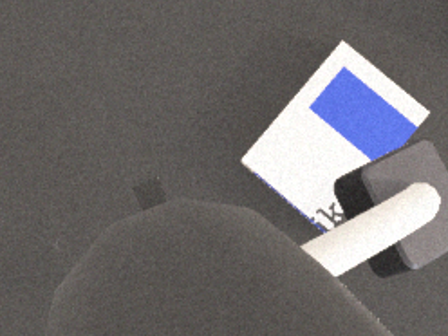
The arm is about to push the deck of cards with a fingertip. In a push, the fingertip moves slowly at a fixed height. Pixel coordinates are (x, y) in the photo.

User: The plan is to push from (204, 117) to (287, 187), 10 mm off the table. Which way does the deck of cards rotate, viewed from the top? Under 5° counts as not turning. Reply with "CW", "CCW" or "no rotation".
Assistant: CCW
